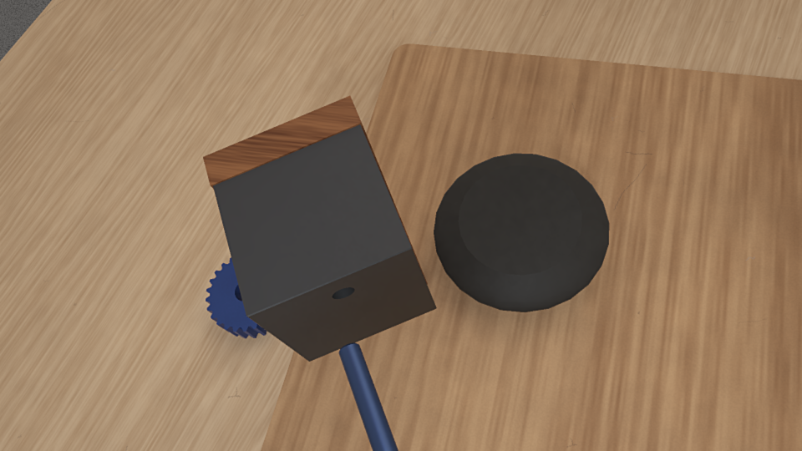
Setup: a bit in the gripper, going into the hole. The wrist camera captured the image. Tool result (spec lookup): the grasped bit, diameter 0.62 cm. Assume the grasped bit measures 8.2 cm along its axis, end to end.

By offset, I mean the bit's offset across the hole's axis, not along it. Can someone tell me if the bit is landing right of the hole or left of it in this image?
It's landing left of it.
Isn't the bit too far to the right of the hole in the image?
No
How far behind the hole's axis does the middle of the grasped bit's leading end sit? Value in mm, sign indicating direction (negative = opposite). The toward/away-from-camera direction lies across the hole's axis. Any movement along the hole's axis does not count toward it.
-4
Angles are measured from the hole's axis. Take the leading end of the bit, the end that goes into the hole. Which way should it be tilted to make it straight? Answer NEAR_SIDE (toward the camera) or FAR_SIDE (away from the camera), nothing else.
NEAR_SIDE
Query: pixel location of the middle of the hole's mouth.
[343, 293]
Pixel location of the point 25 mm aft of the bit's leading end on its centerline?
[379, 433]
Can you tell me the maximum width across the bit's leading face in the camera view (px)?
18 px
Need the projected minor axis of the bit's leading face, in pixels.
6 px
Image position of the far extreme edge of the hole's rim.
[344, 297]
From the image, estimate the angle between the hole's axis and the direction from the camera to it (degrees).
67°
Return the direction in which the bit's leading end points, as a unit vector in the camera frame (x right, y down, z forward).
[-0.36, -0.79, 0.50]
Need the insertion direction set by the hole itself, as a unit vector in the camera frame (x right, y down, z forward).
[-0.34, -0.82, 0.46]
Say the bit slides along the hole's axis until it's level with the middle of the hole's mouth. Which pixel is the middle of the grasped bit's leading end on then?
[330, 292]
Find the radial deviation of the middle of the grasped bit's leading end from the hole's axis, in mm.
5 mm
